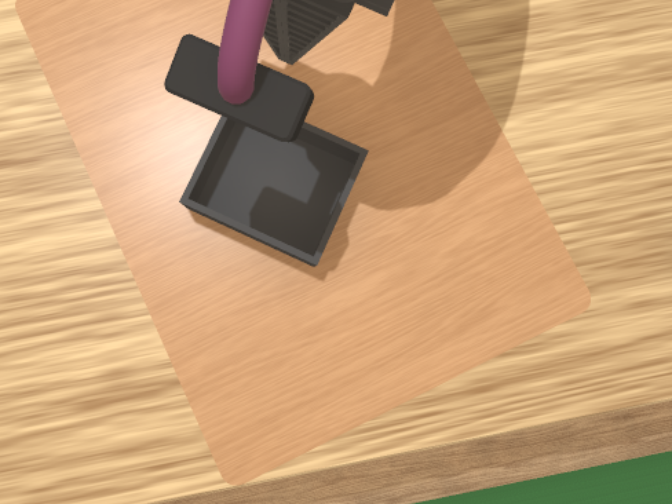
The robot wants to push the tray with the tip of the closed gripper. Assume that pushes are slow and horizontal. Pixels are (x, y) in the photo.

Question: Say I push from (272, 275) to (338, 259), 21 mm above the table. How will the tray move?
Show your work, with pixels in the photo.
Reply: In the photo, it goes mostly right.
The center of mass is at (274, 182).
The push's line passes below the center of mass.
Pushing right, below the center of mass, turns it counterclockwise.
Answer: It slides, and turns counterclockwise by about 15° (seen from above).
